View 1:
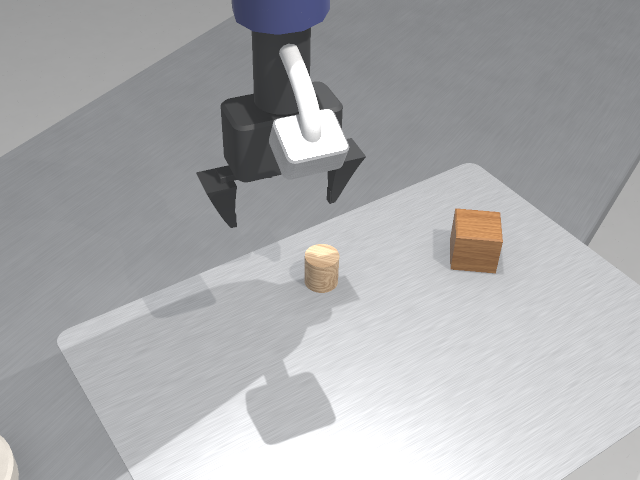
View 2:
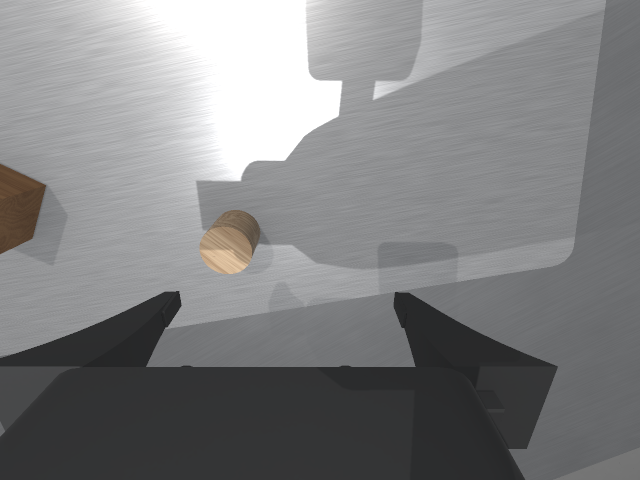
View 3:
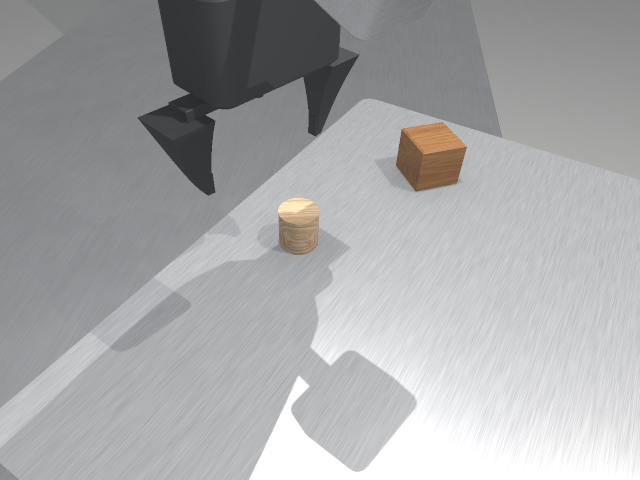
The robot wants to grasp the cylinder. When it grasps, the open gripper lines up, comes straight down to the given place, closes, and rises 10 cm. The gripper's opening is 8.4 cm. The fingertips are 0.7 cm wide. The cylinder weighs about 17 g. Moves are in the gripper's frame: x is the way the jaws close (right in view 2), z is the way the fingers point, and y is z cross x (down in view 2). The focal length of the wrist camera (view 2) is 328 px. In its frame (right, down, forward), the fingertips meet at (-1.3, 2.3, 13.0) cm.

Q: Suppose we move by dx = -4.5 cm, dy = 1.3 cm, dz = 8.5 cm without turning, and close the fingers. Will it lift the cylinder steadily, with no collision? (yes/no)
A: yes

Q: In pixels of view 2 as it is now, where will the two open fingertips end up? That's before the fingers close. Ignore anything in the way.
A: (162, 242) and (293, 243)
